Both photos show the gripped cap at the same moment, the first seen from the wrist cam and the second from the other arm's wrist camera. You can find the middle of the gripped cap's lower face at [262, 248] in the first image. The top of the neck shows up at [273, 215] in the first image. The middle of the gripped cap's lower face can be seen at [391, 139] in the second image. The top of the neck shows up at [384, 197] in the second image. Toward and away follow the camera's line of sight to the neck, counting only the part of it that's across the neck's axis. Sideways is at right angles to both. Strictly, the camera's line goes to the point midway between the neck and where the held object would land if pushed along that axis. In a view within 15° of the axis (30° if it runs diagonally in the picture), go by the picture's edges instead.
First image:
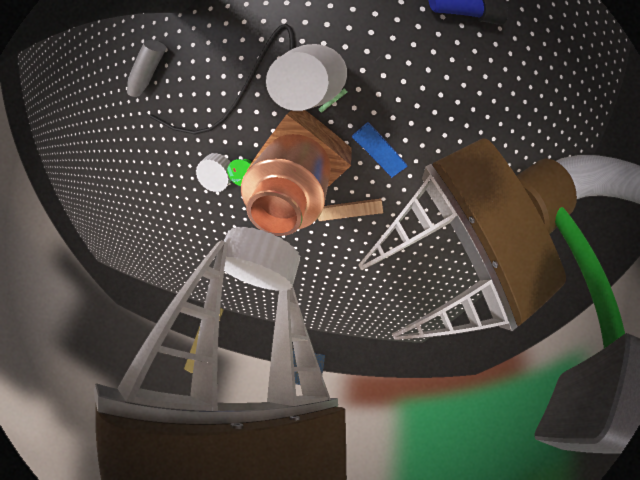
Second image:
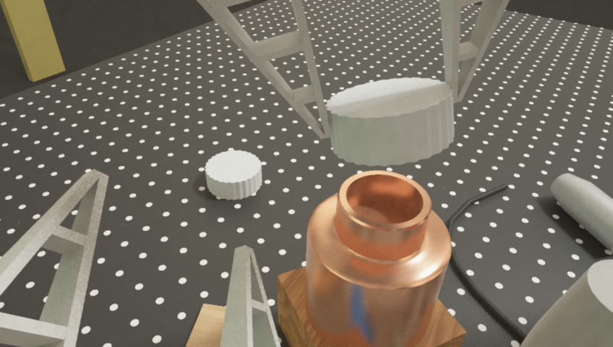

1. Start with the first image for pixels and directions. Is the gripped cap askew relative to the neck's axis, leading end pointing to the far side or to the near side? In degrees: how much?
16° to the near side

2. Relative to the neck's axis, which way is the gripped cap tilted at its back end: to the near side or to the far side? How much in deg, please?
16° to the far side
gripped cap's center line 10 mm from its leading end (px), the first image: [257, 264]
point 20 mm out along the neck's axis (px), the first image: [264, 236]
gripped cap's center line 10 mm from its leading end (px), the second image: [389, 114]
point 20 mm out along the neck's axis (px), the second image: [390, 158]
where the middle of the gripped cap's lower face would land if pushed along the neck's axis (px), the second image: [381, 199]
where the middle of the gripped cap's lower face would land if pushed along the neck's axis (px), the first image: [276, 216]

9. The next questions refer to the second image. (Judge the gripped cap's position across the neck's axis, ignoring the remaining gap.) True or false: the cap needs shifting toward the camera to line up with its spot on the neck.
False

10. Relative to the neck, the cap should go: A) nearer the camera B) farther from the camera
B

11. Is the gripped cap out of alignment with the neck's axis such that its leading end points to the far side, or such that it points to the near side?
near side
